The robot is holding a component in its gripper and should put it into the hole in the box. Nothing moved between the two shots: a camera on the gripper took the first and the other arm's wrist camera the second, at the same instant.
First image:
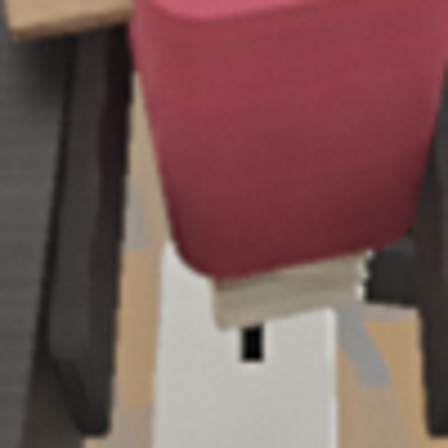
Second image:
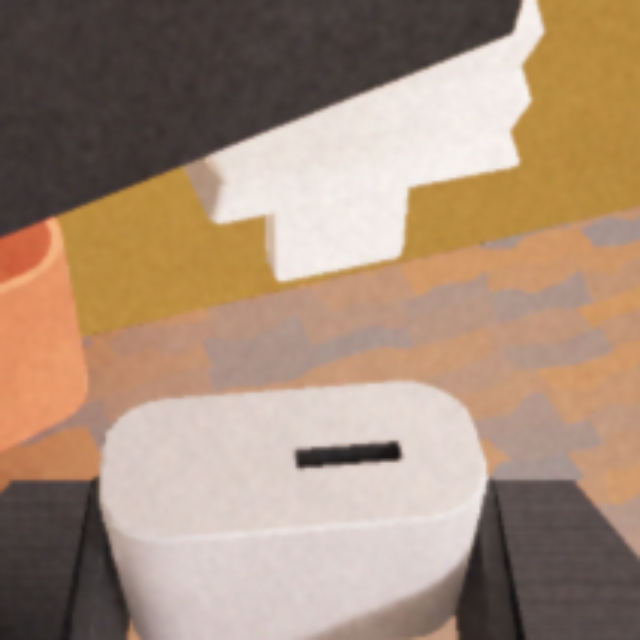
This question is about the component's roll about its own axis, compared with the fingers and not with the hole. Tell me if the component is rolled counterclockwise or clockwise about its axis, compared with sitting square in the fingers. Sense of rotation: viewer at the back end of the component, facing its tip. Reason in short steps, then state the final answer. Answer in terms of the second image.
Across its tip, its midline runs from (274, 273) to (392, 248)
Square in the fingers, that would run from (271, 264) to (396, 256)
So it's rolled about 13° counterclockwise
So: Counterclockwise

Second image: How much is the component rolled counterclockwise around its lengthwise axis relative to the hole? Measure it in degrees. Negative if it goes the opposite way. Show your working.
Across its tip, its midline runs from (274, 273) to (392, 248)
Matched to the hole, that would run from (271, 264) to (396, 256)
So it's rolled about 13° counterclockwise
So: 13

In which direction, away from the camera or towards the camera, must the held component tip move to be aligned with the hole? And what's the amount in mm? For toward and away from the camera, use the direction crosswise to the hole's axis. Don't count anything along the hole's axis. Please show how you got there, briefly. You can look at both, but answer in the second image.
The second image: tip at (334, 260), hole at (348, 454)
The first image: tip at (264, 247), hole at (252, 317)
Let g be the gap along the axis, d the offset away from the second image's camera, and s the offset to the right in the second image
s ≈ -1.6 mm
In the second image it looks 12.1 mm out along the axis: 0.69 g + 0.72 d + 0.01 s = 12.1
In the first image it looks 1.1 mm across the axis (right is positive): -0.98 d + 0.19 s = 1.1
Solving: g = 19.1 mm, d = -1.4 mm
So: 1.4 mm away

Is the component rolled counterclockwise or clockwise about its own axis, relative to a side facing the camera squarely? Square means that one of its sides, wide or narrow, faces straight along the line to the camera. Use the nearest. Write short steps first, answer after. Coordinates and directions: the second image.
Across its tip, its midline runs from (274, 273) to (392, 248)
Square to the camera, that would run from (271, 259) to (397, 261)
So it's rolled about 21° counterclockwise
So: Counterclockwise
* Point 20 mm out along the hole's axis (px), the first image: (249, 220)
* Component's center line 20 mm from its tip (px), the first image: (263, 120)
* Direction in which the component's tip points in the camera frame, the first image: [0.00, 0.57, 0.82]
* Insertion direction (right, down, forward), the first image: [0.00, 0.57, 0.82]
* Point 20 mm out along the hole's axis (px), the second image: (360, 234)
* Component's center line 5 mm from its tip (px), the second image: (336, 187)
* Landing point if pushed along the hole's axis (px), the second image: (328, 466)
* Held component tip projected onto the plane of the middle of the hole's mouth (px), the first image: (264, 336)
